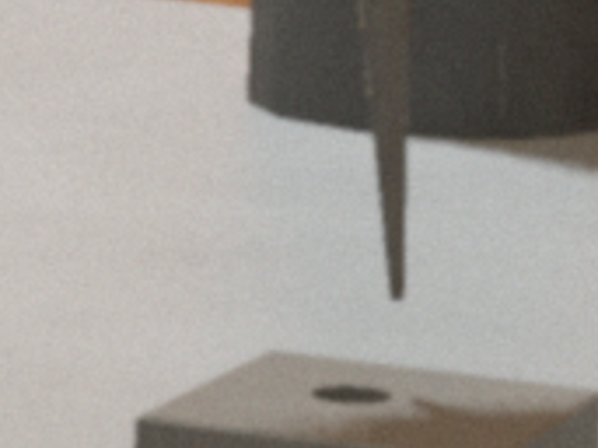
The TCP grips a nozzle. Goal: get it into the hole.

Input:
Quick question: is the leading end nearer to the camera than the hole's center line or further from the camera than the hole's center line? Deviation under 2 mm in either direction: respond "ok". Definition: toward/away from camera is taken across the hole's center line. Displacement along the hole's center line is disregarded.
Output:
Further
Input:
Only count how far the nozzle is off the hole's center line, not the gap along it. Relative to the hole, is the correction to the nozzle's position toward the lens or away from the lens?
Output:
Toward the lens
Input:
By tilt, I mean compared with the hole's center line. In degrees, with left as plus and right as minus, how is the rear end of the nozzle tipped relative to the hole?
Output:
+5°
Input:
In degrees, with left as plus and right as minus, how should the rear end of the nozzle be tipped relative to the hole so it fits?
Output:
-5°
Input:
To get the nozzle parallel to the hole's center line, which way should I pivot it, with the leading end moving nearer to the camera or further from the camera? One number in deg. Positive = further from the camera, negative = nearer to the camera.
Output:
16
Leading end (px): x=397, y=300
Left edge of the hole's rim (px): x=311, y=393
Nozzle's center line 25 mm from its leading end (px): x=385, y=25
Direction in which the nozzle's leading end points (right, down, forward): [0.05, 0.98, -0.22]
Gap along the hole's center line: 8.0 mm
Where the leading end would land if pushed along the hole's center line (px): x=392, y=388
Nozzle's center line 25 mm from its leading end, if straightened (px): x=411, y=25
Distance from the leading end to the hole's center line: 5.1 mm
